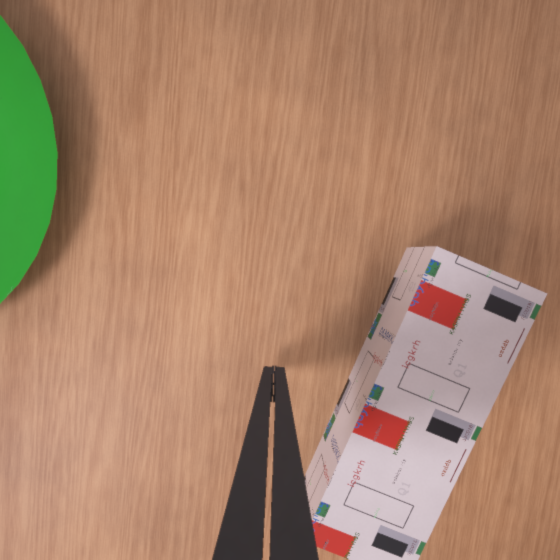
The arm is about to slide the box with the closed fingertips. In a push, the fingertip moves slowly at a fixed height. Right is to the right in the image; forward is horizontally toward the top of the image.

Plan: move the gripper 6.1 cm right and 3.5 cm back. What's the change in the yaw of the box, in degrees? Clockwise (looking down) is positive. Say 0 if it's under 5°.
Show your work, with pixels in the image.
The push goes from [274, 372] to [390, 436].
In the image, it goes mostly right.
The center of mass is at [407, 404]. Projected to the push's height, it's at [400, 396].
The push's line passes below the center of mass.
Pushing right, below the center of mass, turns it counterclockwise.
Answer: -30
